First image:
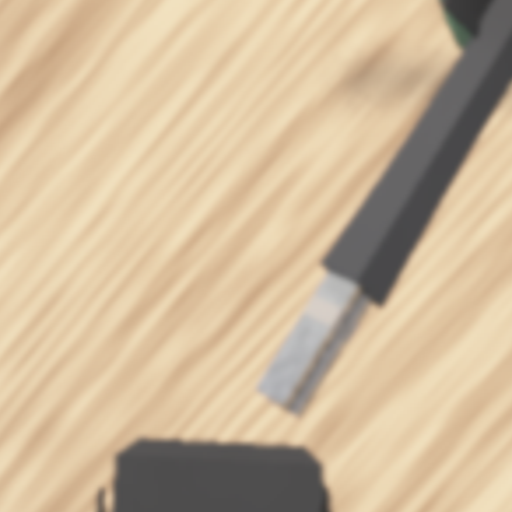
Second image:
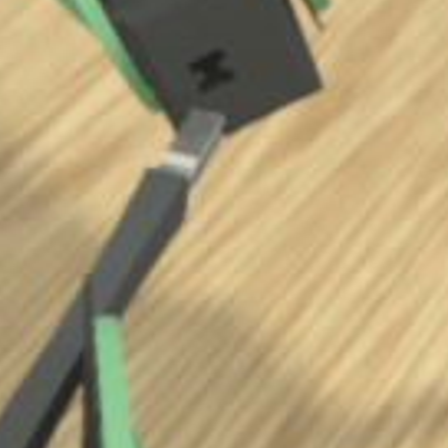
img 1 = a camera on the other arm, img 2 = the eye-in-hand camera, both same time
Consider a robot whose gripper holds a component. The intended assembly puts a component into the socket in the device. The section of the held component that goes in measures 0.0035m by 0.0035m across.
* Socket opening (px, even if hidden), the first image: (245, 456)
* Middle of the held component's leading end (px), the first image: (277, 404)
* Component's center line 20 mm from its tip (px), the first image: (397, 212)
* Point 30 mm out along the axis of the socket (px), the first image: (266, 115)
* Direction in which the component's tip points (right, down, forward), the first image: [-0.53, 0.85, 0.03]
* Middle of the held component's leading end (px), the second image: (208, 123)
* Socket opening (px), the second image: (211, 71)
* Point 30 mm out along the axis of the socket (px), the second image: (244, 200)
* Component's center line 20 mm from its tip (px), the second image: (139, 239)
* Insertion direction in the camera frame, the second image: [-0.01, -0.59, 0.81]
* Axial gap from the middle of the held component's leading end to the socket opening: 5.1 mm
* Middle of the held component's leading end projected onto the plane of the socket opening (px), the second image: (204, 103)
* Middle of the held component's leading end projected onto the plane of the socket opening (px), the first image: (274, 461)

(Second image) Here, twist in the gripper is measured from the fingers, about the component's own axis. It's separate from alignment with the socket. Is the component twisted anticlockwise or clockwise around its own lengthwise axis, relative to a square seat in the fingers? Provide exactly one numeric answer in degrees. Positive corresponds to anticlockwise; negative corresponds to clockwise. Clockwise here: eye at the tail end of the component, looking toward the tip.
3

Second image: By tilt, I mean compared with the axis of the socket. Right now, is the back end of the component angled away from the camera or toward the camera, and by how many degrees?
Away from the camera, 6 degrees

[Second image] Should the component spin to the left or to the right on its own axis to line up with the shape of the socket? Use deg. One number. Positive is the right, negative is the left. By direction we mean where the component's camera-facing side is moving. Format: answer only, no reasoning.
-29

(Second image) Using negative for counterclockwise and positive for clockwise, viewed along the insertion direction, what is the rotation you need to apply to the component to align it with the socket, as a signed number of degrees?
-29°

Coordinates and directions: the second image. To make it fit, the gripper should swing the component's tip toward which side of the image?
Left

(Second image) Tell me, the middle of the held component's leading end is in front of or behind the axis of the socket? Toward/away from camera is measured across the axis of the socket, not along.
Behind

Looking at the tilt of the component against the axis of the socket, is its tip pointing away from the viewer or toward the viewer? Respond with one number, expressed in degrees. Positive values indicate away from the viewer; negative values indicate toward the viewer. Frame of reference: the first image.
3

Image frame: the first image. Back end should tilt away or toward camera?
away
